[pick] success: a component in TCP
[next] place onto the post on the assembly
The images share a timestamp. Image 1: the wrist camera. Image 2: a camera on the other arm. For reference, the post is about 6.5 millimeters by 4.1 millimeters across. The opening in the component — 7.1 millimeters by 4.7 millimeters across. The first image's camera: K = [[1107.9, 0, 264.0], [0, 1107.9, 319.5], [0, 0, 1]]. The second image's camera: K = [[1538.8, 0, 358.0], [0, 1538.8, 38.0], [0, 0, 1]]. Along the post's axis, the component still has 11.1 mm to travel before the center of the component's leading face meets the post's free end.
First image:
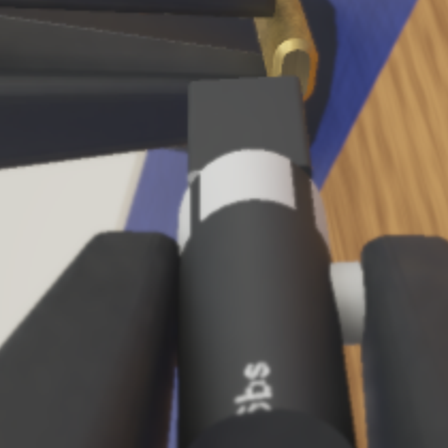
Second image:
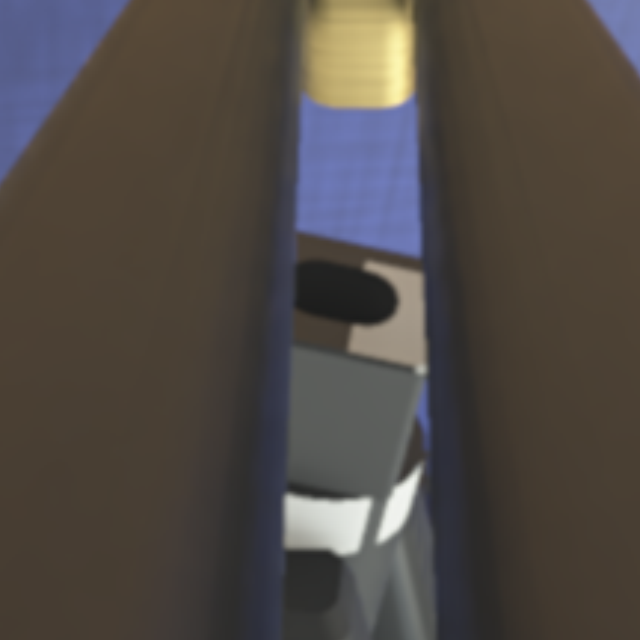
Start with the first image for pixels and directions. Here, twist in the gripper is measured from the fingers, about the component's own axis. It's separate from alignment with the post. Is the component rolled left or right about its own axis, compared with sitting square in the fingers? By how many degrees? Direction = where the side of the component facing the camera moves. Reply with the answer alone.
2° left

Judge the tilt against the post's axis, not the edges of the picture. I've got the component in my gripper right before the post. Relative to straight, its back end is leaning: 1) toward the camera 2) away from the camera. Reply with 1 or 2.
2

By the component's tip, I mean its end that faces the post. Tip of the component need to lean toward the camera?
No

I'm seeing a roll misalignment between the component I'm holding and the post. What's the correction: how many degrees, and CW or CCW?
9° CW

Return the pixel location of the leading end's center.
(246, 135)

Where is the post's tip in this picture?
(294, 75)

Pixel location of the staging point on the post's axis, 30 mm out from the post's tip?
(343, 245)

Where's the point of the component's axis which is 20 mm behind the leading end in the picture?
(257, 297)

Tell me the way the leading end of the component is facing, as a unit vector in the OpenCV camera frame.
[-0.05, -0.70, 0.71]

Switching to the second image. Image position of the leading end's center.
(340, 292)

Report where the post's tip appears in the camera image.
(358, 92)

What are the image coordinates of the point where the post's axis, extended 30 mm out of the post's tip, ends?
(358, 416)

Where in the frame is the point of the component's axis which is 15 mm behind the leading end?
(306, 450)

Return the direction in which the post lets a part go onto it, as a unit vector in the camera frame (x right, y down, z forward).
[0.00, -0.78, -0.63]

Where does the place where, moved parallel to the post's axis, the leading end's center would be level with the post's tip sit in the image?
(339, 156)

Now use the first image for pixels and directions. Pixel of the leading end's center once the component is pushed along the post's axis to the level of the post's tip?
(237, 82)

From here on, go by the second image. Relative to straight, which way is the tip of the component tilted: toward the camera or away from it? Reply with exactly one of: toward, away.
away

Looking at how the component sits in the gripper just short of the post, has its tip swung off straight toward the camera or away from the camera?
Its tip has swung 2° away from the camera.
